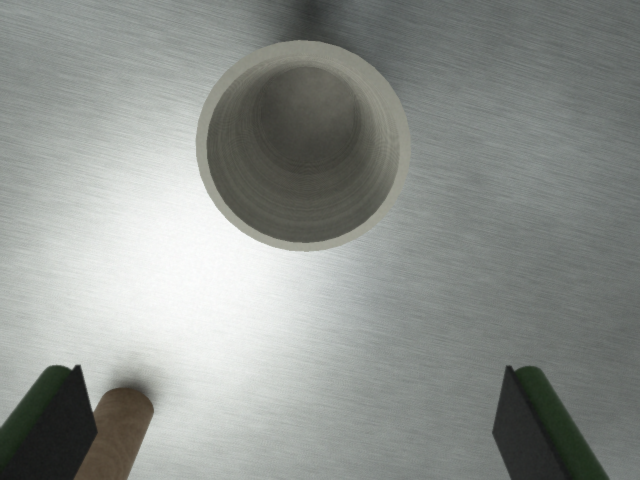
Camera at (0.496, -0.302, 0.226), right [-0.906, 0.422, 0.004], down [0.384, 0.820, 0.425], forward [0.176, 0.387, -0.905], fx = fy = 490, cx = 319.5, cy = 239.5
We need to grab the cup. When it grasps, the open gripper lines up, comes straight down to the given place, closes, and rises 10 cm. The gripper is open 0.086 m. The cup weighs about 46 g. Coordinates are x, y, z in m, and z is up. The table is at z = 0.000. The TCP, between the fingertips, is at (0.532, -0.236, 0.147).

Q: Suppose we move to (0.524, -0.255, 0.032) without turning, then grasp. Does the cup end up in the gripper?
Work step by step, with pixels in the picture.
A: Open fingertips: (199, 155) and (412, 156)
Their height above the table: 0.032 m
Way in: clear.
The fingers overlap it by 0.039 m from their tips.
Width at the pads: 0.066 m
Once gripped, the pads press on it head-on.
Weight: about 46 g
Center of mass: (306, 130), 0.011 m horizontally from the middle of where it's gripped
The pads can hold that.
Answer: Yes

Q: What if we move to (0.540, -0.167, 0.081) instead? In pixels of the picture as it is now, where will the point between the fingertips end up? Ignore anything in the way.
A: (361, 407)

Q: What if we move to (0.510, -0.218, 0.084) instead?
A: (387, 281)

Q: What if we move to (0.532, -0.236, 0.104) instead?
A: (301, 294)
